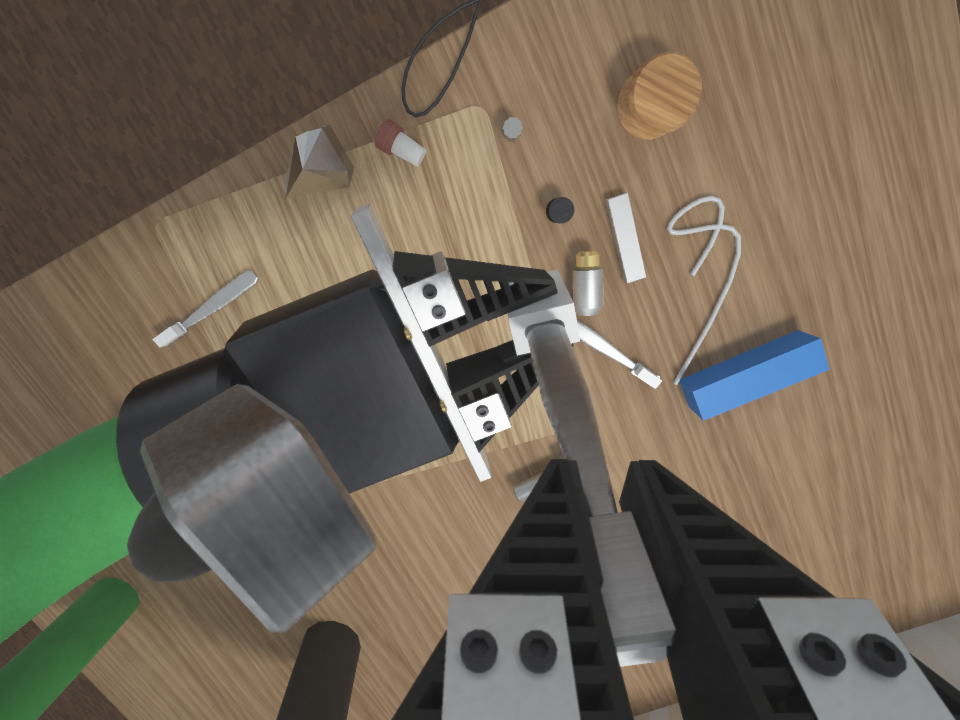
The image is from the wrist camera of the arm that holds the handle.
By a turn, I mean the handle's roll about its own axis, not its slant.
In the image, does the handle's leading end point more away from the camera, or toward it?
Away

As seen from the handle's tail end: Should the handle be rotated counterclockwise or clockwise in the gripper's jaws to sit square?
Clockwise

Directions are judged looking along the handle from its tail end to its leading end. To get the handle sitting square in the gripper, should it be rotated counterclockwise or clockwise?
Clockwise

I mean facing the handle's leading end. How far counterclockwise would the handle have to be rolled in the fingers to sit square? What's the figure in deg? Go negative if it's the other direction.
+12
